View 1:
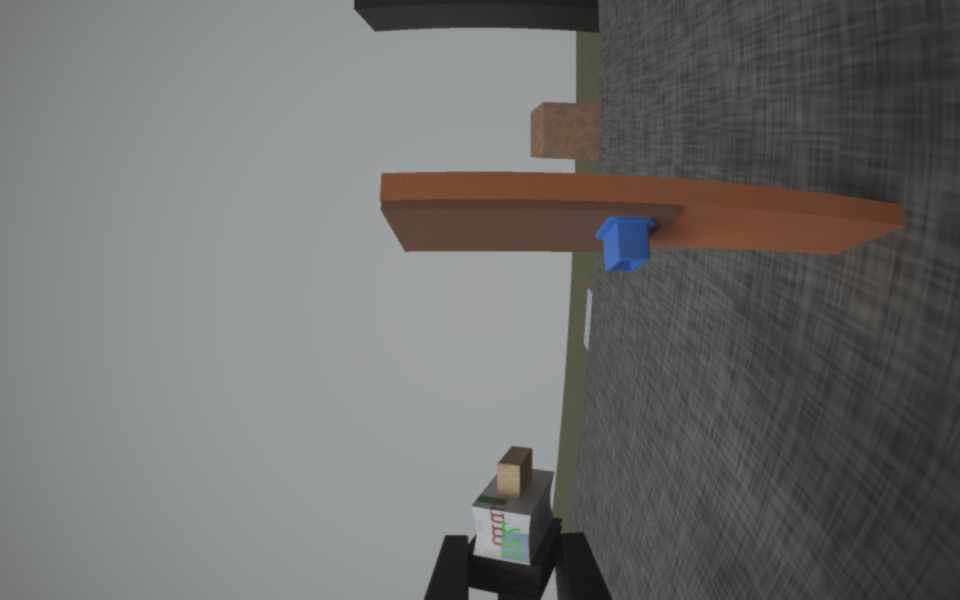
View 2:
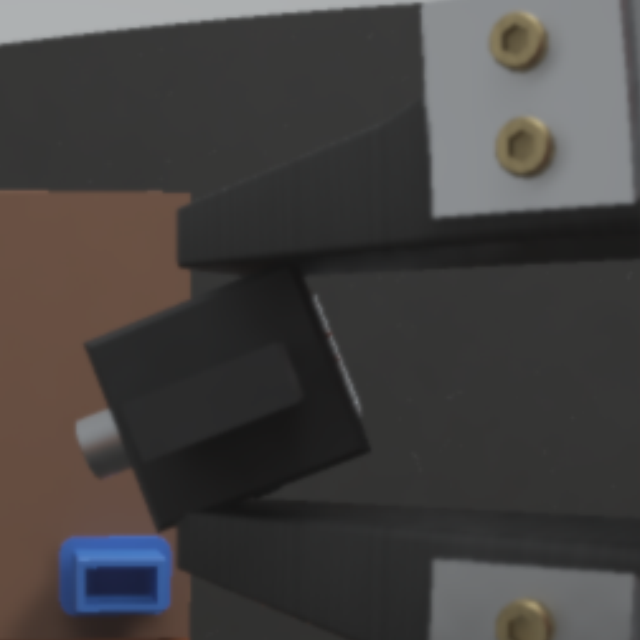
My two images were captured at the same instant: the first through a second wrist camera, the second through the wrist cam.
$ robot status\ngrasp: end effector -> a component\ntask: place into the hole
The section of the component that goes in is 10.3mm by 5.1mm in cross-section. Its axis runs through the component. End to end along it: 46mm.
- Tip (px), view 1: [515, 455]
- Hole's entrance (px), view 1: [626, 265]
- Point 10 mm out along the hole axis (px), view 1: [628, 304]
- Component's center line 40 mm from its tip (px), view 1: [515, 590]
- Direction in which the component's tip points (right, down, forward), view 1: [-0.03, -0.99, -0.12]
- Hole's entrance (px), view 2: [121, 585]
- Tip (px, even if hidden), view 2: [252, 386]
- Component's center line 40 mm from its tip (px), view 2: [217, 400]
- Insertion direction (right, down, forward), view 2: [-0.04, 0.00, 1.00]
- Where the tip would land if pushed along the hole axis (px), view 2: [191, 386]
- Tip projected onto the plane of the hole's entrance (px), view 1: [514, 254]

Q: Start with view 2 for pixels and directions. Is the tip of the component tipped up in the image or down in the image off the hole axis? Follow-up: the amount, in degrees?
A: Up, 2°

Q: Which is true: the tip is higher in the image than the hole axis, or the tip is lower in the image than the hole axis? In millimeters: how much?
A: Higher, 30.2 mm

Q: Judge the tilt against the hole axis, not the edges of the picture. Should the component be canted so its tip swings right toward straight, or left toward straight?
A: Left

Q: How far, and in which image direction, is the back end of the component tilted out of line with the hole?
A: 16° to the left

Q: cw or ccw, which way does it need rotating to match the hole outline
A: cw

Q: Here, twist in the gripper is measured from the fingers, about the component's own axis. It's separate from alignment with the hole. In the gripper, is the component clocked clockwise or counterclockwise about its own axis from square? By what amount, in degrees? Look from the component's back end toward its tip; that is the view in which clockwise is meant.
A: Counterclockwise, 21°

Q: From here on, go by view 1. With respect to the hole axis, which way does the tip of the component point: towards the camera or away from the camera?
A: Towards
